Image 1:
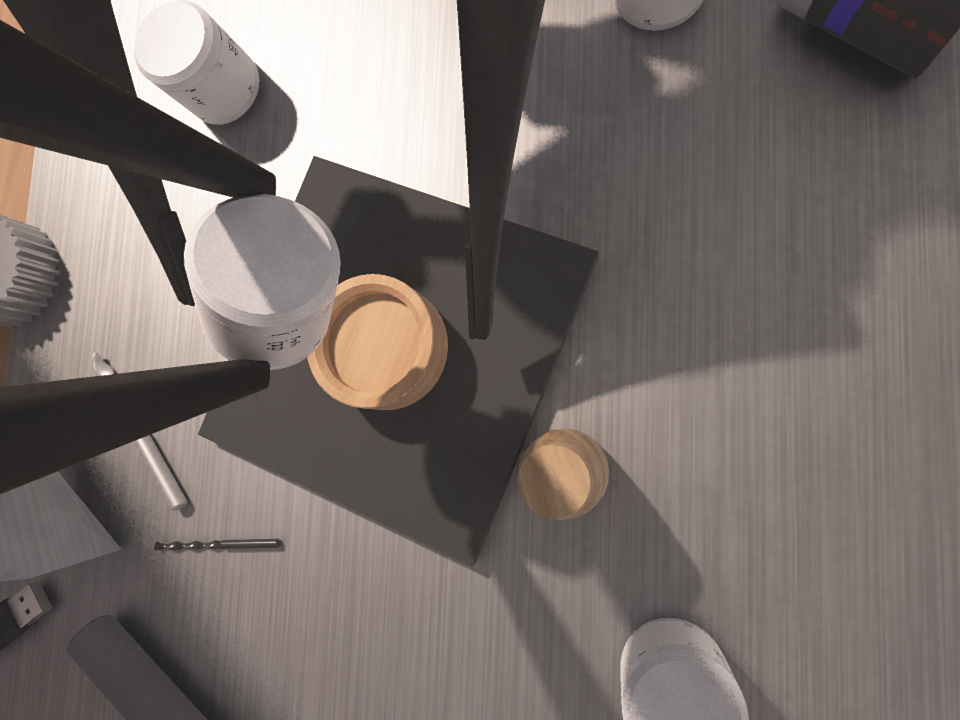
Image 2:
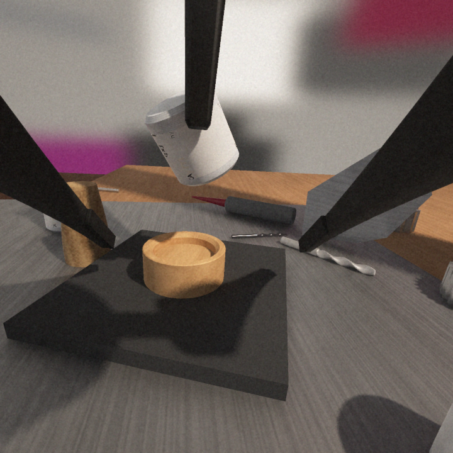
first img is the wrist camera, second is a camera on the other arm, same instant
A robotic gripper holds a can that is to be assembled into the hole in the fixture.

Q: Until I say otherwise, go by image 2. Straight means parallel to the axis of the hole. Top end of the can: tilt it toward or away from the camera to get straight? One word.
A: away
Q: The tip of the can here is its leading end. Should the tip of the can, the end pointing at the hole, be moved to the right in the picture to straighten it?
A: No
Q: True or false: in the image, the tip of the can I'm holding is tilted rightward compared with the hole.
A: True
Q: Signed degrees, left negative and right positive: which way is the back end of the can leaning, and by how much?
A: -27°
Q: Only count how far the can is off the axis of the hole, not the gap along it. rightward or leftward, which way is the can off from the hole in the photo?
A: rightward
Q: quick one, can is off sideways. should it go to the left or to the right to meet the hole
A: to the left
